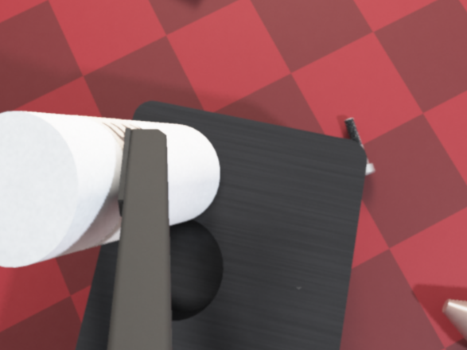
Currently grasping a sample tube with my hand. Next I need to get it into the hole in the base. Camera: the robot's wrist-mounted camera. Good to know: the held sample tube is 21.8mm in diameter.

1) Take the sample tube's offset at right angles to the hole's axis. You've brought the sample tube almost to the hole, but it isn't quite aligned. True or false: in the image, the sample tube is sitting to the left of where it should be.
False

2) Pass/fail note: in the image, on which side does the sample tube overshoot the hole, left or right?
Right

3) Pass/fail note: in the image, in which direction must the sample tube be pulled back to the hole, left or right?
Left

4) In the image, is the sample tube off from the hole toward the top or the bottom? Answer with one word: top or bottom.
top

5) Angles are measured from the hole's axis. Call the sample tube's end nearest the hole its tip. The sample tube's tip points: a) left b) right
b

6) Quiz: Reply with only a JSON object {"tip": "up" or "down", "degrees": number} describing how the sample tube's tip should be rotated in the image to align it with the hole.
{"tip": "down", "degrees": 8}

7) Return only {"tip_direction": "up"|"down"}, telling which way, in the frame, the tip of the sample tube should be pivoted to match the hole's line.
{"tip_direction": "down"}
